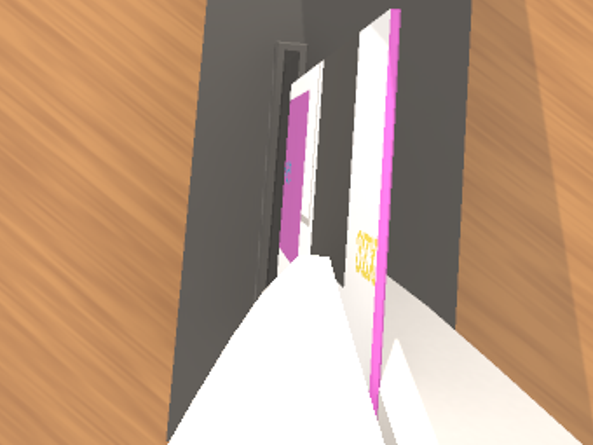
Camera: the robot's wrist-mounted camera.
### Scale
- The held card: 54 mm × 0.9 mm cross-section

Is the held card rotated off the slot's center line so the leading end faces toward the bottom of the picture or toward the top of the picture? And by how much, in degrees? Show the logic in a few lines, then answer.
Leading end at (283, 225)
50 mm back along its center line: (319, 262)
If it were straight, that would be at (314, 274)
The difference has a component of 12.3 px toward the top of the picture
At about 8.0 px/mm, that's 12.3 / 8.0 = 1.5 mm
Its tail end leans asin(1.5 / 50) = 2° that way, so its leading end points toward the bottom of the picture
Answer: 2° down

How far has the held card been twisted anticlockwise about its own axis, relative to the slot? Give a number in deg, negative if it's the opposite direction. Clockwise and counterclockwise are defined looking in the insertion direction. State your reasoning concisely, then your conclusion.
Across its leading end, its midline runs from (272, 365) to (293, 91)
Matched to the slot, that would run from (272, 365) to (293, 91)
So it's rolled about 0°
Answer: 0

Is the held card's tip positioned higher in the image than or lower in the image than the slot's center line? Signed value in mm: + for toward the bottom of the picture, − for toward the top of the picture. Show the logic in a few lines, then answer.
Leading end at (283, 225), slot at (281, 193)
Gap along the axis ≈ 2.3 mm
Pushed straight in, it lands at (282, 223)
Its miss has a component of 30.3 px toward the bottom of the picture
Scale that way ≈ 5.24 px/mm
Offset = 30.3 / 5.24 = 5.8 mm
Answer: 5.8
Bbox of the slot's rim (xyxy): [261, 49, 300, 343]
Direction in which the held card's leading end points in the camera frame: [-0.02, 0.15, 0.99]
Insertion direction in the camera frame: [0.00, 0.12, 0.99]
